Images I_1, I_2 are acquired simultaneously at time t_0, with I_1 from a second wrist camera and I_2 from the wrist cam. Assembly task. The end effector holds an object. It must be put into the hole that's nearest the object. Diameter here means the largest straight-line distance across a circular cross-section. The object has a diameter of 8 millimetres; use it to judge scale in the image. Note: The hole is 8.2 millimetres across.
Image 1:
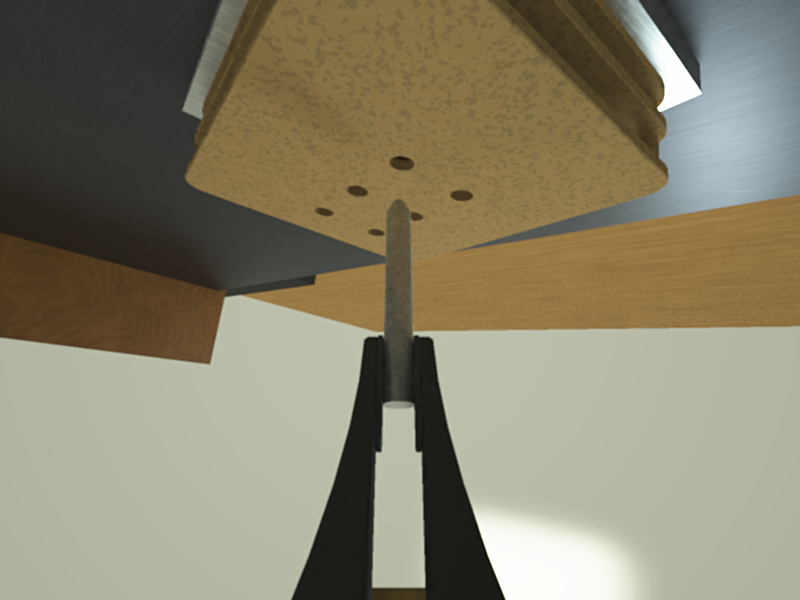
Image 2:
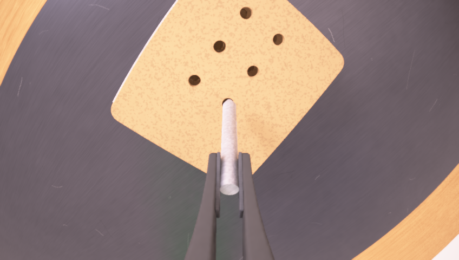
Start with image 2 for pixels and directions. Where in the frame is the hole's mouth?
(228, 103)
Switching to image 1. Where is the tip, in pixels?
(398, 203)
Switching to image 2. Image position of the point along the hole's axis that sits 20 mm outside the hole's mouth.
(231, 114)
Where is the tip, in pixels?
(229, 101)
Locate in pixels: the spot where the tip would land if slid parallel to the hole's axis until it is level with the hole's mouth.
(227, 96)
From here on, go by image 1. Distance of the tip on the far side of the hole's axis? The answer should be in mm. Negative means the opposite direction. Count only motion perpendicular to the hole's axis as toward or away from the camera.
+5.0
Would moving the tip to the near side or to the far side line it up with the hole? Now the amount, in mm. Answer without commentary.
5.0 mm to the near side
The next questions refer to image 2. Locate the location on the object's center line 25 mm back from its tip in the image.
(229, 127)
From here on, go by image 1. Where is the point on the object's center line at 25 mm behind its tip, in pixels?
(398, 267)
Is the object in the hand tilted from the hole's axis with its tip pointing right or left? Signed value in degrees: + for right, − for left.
-5
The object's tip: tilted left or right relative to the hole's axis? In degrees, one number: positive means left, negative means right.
+5
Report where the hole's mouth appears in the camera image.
(401, 163)
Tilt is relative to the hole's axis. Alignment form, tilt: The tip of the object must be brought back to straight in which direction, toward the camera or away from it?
The tip must be brought back 16° toward the camera.
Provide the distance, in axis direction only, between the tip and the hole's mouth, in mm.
11.2
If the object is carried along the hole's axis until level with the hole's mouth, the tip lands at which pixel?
(402, 172)
